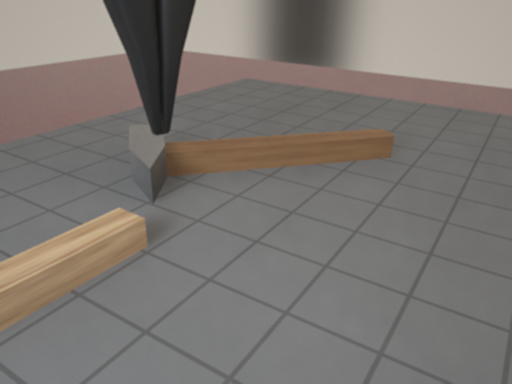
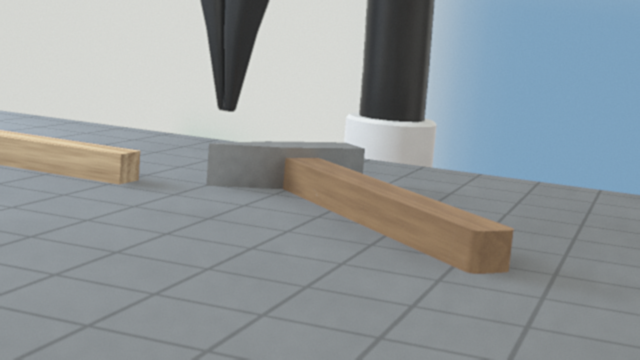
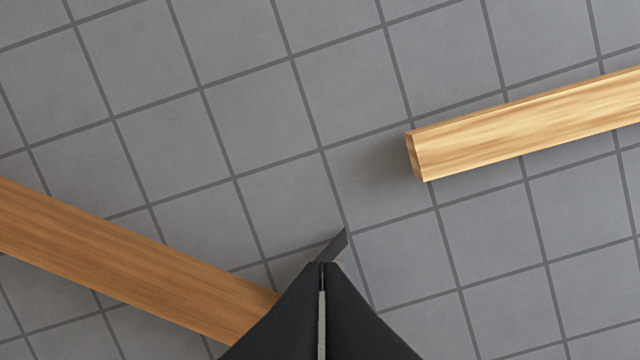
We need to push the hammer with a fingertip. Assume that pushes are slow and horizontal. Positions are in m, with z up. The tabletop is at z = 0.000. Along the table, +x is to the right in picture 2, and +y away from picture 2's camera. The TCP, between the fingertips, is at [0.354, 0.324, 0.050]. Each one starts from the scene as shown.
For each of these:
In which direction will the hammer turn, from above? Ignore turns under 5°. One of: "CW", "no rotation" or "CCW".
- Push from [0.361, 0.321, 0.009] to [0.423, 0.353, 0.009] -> CCW
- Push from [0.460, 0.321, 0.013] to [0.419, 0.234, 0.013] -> CW
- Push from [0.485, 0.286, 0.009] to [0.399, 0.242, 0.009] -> CW
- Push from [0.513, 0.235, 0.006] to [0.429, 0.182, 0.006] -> CW
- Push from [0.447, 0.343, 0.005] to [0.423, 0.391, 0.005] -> CCW
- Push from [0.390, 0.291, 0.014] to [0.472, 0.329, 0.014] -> CCW
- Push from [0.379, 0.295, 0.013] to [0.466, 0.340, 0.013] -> CCW
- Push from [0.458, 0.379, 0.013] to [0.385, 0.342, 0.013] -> CCW
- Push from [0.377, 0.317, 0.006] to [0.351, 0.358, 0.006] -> CW
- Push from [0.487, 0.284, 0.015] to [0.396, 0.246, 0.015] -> CW
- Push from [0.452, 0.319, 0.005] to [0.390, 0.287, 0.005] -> CW
